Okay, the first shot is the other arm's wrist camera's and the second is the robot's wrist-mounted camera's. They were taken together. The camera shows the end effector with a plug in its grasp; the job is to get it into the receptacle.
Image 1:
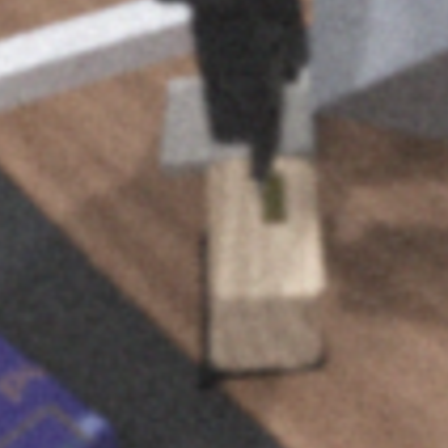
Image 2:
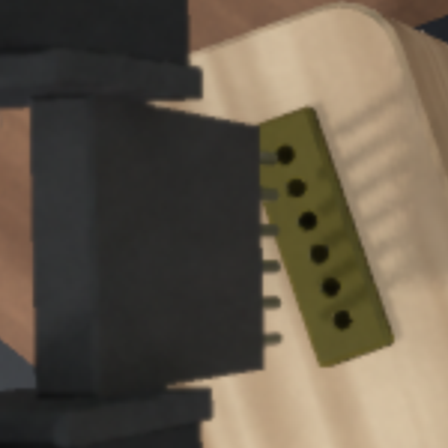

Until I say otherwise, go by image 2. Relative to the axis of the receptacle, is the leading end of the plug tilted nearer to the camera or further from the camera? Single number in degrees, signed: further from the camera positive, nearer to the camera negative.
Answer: 0
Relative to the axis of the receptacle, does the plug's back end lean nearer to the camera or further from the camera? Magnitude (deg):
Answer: 0°
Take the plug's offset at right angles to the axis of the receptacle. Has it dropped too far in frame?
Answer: Yes
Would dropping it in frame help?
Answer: No
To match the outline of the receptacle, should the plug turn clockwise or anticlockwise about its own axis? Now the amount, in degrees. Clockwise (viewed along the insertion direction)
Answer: 18° anticlockwise
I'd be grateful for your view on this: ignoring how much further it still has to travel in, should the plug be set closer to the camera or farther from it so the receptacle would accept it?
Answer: closer
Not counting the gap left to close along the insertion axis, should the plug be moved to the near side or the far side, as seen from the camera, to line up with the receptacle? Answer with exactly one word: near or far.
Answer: near
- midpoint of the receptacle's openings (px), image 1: (273, 195)
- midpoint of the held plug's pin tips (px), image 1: (265, 185)
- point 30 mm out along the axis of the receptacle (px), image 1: (277, 92)
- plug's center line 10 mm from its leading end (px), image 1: (266, 152)
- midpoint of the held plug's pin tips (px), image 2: (273, 248)
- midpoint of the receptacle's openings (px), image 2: (313, 237)
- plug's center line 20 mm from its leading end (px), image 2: (155, 247)
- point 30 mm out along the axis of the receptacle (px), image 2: (136, 231)
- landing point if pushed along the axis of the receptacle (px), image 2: (288, 249)
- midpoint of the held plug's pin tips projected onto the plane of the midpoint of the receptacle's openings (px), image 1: (265, 195)
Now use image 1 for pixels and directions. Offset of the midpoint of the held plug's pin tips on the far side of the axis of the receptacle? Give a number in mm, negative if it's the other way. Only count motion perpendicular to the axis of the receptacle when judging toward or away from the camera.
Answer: 0
